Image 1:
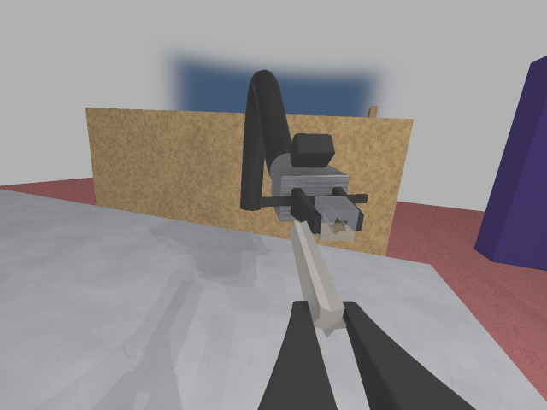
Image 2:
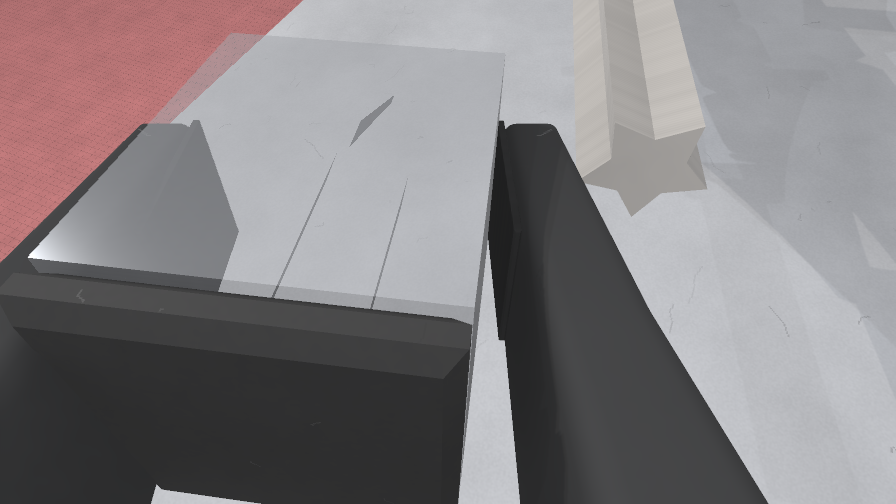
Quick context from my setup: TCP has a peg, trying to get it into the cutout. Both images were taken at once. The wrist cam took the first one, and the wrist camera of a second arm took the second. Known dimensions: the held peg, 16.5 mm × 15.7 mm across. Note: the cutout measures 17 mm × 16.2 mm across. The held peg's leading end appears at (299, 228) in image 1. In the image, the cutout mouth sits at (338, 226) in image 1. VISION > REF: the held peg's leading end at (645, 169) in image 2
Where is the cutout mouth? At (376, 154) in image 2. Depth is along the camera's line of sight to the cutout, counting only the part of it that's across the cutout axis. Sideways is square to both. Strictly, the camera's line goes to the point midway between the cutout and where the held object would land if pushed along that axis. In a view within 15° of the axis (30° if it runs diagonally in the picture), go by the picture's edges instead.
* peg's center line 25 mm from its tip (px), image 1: (303, 241)
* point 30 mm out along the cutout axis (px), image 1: (350, 245)
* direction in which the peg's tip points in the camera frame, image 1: [-0.02, -0.29, 0.96]
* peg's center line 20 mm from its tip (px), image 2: (633, 78)
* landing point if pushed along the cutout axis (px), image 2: (649, 186)
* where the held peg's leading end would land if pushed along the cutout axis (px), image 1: (298, 226)
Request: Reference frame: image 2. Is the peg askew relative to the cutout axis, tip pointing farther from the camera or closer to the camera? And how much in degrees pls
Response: 5° farther
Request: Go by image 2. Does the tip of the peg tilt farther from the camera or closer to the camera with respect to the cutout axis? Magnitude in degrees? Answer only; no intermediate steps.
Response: 5° farther
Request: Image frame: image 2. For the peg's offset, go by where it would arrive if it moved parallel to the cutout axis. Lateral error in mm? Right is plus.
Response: 33.8 mm
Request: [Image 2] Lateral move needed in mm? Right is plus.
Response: -33.8 mm
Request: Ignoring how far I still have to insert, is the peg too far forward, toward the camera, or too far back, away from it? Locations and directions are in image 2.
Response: It's too far back.
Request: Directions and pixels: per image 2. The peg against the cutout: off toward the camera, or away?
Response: away
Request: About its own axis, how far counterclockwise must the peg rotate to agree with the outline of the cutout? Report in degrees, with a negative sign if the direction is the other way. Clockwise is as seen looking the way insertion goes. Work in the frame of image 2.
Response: -15
